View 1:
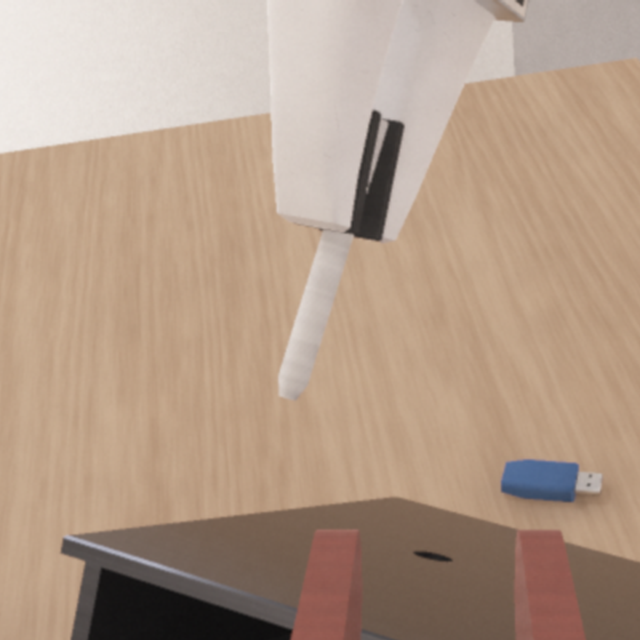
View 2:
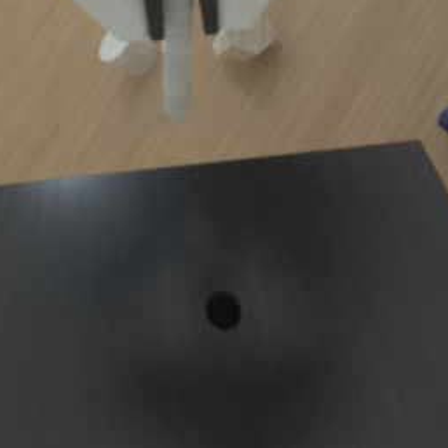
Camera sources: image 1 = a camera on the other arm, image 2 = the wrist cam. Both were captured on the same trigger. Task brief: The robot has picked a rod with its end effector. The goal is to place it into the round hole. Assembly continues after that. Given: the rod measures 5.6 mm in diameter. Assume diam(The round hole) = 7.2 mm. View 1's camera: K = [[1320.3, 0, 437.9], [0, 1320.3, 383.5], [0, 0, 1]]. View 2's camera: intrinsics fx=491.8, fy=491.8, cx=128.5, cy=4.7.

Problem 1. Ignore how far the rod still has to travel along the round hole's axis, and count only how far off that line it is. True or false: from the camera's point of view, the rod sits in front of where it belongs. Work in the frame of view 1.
False
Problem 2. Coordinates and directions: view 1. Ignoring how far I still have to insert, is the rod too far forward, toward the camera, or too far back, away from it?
It's too far back.
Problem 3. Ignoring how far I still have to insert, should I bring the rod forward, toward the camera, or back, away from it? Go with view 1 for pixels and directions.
I should bring it forward.
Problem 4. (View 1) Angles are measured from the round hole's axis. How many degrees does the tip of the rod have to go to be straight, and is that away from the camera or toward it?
3°, away from the camera
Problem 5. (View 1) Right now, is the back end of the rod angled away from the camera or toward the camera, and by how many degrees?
Away from the camera, 3 degrees
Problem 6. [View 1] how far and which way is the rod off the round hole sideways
31.2 mm left
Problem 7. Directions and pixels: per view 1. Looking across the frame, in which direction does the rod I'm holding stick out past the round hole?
To the left.
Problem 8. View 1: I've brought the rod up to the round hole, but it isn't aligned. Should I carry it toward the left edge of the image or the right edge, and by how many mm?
The right edge, 31.2 mm
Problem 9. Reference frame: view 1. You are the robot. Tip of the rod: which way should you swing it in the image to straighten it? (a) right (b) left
a
